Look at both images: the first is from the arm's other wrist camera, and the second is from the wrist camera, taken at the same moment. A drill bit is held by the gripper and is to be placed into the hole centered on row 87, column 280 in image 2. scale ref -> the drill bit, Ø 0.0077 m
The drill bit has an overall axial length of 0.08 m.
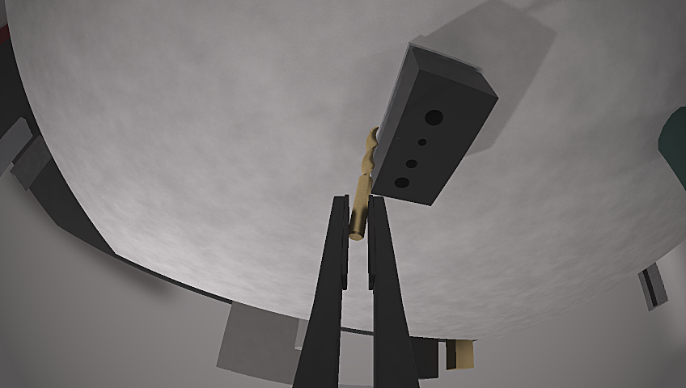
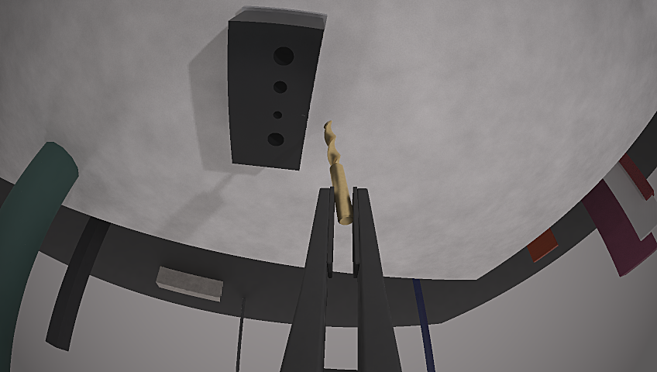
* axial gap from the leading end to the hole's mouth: 1.5 mm
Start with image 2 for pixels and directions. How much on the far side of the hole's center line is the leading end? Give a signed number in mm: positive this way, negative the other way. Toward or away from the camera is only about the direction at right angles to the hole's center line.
+24.2
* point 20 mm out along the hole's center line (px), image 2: [275, 102]
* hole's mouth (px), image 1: [411, 163]
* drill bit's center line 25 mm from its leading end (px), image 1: [369, 155]
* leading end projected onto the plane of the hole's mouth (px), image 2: [327, 123]
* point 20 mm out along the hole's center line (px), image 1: [413, 184]
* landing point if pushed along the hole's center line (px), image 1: [374, 128]
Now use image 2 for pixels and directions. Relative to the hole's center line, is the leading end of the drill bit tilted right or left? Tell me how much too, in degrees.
4° left
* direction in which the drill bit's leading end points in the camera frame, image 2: [-0.11, -0.72, 0.69]
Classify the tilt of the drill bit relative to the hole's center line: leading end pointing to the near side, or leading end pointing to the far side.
far side
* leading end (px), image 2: [327, 124]
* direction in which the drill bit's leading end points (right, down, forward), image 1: [0.18, -0.76, 0.63]
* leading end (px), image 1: [374, 129]
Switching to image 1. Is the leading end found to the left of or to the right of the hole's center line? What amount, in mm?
24.3 mm left
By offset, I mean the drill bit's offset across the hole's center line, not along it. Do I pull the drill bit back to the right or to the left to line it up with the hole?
right
